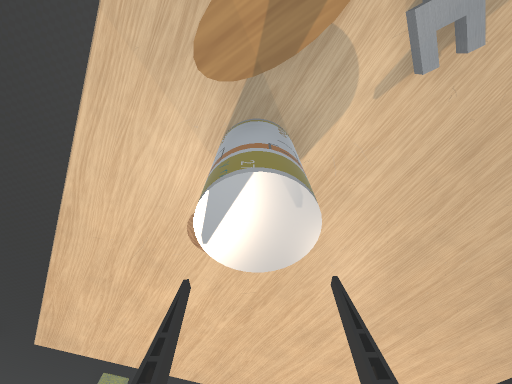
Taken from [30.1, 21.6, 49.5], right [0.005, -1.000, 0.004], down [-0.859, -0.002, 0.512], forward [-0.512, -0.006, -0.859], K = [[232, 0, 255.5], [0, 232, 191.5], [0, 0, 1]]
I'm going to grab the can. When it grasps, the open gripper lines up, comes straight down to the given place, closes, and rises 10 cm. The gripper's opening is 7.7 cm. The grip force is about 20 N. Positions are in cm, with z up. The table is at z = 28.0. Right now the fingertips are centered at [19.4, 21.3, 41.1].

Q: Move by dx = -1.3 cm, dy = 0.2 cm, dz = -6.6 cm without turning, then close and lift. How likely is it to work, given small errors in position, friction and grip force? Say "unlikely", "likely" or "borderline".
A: unlikely
